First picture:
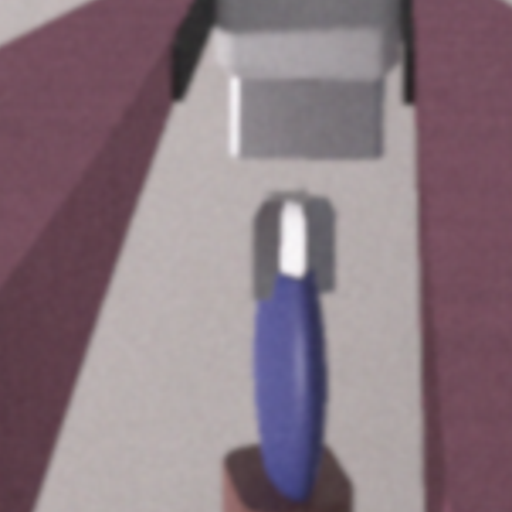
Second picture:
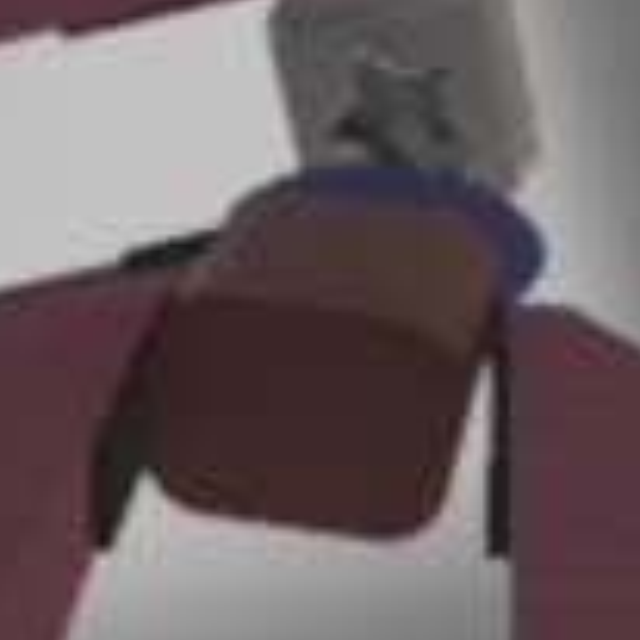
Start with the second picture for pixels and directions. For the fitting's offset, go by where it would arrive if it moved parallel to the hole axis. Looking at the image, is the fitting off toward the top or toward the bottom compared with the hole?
It's off toward the bottom of the image.
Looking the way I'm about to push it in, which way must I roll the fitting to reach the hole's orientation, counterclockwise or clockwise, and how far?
Counterclockwise, 19°.
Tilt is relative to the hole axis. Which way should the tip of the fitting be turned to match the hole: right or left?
Left
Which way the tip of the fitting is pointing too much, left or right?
It points too much to the right.
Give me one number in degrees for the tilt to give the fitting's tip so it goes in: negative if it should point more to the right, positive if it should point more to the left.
+5°
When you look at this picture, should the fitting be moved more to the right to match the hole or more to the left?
left
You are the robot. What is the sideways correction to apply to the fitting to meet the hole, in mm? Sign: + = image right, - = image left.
-2 mm
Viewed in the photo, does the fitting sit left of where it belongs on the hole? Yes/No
No
